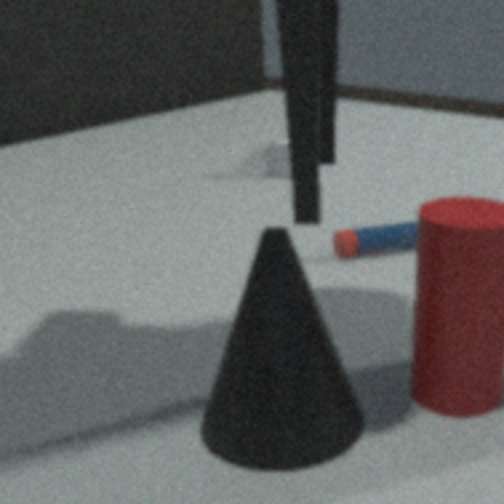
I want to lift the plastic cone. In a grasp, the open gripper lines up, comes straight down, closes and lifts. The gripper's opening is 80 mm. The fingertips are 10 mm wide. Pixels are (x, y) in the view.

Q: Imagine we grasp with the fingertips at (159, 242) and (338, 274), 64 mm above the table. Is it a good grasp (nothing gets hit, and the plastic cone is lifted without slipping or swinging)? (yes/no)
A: no
